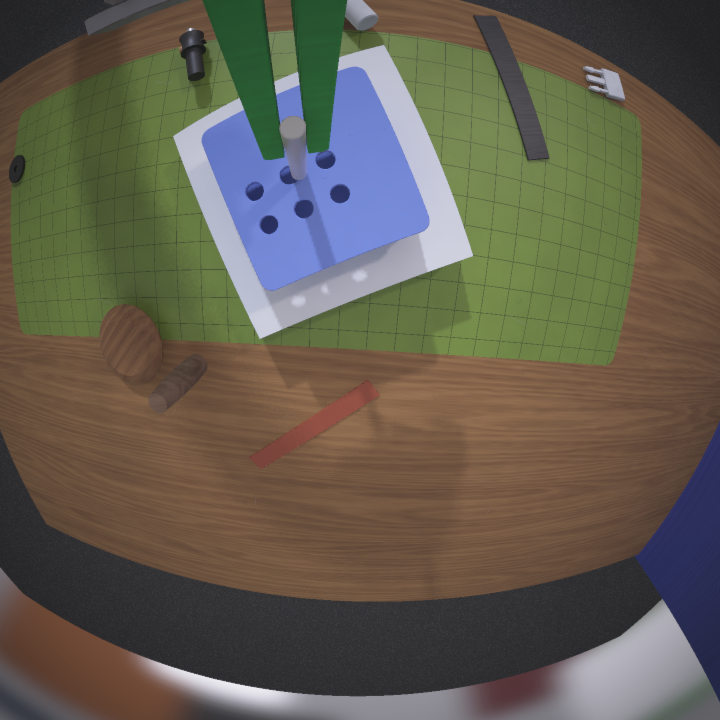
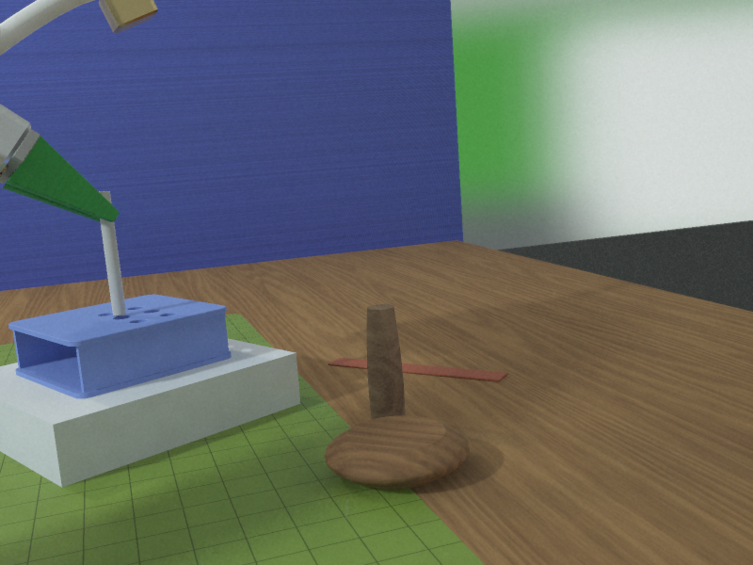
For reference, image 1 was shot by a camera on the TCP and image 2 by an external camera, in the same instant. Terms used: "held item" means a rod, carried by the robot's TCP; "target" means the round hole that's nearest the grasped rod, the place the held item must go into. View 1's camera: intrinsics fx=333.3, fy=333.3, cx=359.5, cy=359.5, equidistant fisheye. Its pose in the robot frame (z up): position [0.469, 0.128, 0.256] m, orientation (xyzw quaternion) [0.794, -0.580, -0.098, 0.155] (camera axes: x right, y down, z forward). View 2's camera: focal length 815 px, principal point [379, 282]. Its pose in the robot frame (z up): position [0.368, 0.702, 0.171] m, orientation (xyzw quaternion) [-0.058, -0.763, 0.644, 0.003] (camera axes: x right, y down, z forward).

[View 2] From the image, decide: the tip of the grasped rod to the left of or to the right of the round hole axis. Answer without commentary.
Left
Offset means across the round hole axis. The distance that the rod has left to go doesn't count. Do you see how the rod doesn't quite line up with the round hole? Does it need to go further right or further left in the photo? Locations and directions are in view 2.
It needs to go further right.
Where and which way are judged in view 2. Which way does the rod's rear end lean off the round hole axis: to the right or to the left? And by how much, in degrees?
Left, 0.4°
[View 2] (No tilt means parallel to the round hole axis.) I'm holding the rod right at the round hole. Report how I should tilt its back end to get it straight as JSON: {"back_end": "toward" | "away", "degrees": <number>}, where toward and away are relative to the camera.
{"back_end": "toward", "degrees": 7.2}
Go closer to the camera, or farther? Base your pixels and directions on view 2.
Closer.
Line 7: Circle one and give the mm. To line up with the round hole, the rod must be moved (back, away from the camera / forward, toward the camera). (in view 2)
Forward, toward the camera, 5.4 mm
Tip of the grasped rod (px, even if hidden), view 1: [299, 172]
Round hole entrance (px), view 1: [289, 175]
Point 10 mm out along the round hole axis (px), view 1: [285, 171]
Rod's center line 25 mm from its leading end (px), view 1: [297, 163]
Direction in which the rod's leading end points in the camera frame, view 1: [-0.15, -0.36, 0.92]
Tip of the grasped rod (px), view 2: [119, 315]
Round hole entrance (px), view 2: [122, 317]
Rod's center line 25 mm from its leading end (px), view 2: [114, 277]
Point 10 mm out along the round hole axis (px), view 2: [120, 302]
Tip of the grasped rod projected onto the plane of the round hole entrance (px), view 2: [119, 316]
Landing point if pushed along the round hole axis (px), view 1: [299, 173]
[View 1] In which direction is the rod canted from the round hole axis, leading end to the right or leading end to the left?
Left
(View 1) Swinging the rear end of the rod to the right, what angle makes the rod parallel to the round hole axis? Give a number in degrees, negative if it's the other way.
-7.2
